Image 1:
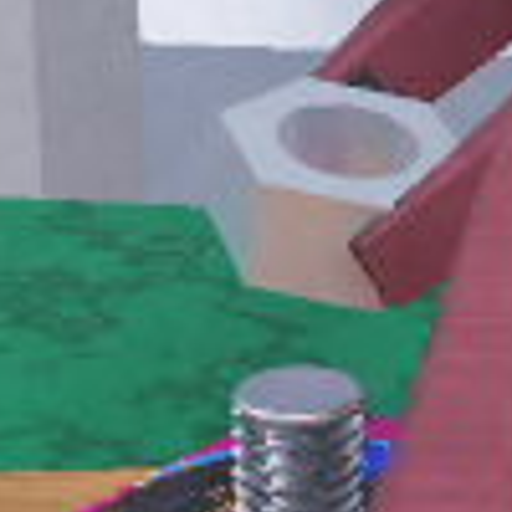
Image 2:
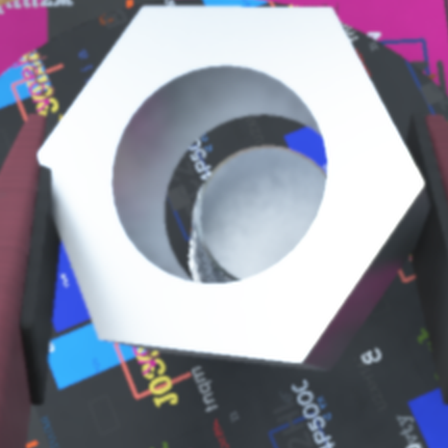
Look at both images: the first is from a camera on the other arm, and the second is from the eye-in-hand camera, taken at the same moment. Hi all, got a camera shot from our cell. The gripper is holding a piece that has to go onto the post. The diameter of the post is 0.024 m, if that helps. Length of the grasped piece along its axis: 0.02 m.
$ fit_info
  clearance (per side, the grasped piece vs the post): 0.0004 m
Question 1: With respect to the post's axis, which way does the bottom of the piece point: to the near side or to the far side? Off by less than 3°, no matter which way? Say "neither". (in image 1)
far side
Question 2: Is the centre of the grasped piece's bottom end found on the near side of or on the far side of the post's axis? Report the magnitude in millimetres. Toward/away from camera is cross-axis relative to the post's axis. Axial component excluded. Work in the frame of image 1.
near side, 2 mm
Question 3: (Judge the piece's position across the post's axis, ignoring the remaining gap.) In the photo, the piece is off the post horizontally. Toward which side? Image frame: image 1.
The right side
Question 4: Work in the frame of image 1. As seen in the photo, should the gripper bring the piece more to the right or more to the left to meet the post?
It should bring it more to the left.
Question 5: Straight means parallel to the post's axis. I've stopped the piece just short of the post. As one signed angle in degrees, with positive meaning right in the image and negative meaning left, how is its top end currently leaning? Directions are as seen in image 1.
8.0°
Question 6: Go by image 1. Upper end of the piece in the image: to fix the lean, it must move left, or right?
left
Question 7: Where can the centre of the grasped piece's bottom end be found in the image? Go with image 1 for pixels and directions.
(331, 239)
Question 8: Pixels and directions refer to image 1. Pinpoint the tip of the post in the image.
(297, 389)
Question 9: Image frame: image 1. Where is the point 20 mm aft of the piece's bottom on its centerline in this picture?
(348, 141)
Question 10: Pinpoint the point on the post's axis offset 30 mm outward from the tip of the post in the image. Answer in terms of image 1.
(295, 232)
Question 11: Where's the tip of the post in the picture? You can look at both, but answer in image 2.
(270, 216)
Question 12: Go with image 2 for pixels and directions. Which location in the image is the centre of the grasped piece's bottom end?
(256, 207)
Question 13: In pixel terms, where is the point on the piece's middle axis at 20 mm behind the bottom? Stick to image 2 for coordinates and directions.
(217, 172)
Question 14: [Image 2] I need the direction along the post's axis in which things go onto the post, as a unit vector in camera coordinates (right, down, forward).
[-0.01, 0.28, 0.96]
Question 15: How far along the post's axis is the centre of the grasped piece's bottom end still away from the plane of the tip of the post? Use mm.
29 mm
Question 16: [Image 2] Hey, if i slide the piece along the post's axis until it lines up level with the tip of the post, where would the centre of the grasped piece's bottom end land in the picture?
(241, 246)
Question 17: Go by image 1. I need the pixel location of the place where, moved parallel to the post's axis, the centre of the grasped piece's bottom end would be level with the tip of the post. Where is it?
(332, 393)
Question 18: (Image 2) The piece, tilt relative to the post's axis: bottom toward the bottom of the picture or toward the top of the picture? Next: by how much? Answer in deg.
up, 0.4°
